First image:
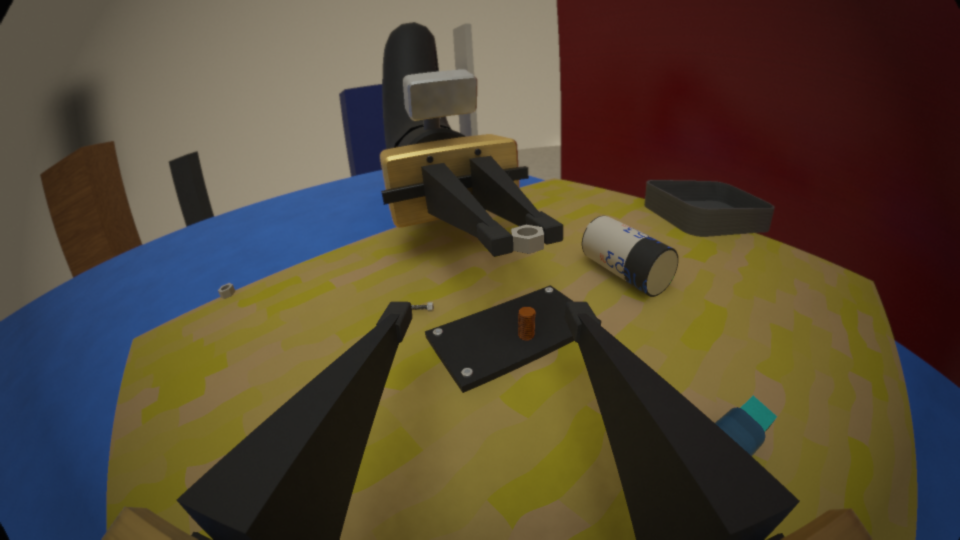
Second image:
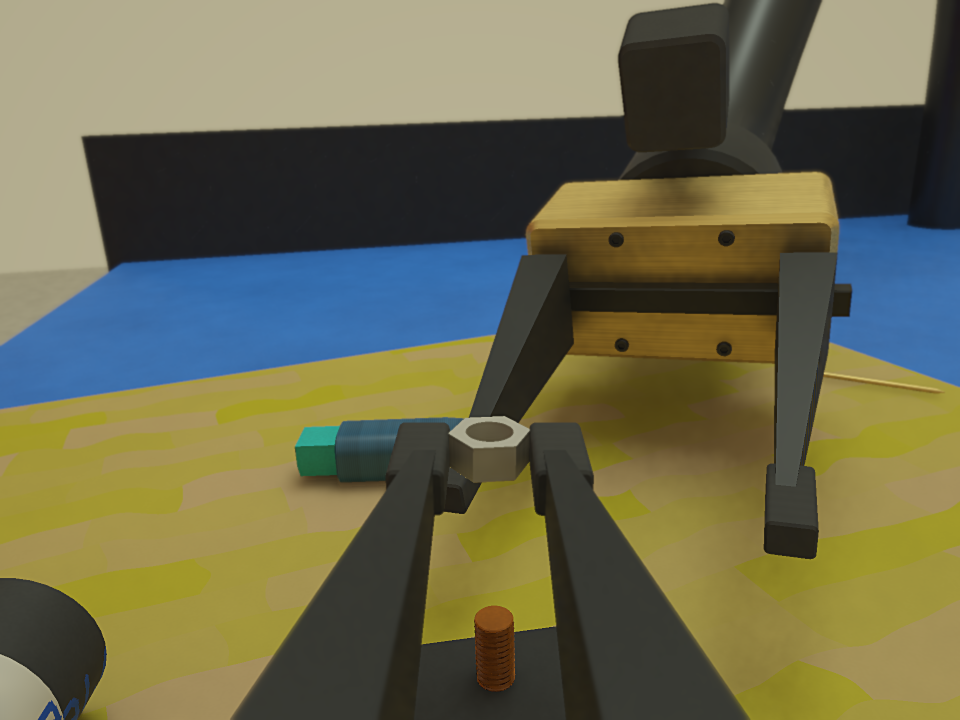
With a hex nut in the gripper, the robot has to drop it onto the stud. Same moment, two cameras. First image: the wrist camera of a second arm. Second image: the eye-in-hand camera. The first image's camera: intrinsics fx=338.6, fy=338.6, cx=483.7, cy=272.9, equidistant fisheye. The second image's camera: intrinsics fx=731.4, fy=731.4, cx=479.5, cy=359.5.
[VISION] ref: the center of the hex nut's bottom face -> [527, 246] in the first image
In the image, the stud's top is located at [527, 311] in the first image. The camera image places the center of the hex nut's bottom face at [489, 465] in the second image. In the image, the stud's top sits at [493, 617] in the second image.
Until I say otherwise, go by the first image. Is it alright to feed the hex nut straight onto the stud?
Yes. It's lined up and straight, so guide it straight on.
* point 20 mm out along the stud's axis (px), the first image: [527, 273]
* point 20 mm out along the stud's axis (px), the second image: [491, 529]
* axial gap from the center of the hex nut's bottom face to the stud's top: 33.2 mm
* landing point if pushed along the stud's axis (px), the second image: [493, 616]
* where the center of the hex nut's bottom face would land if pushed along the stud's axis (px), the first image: [527, 311]
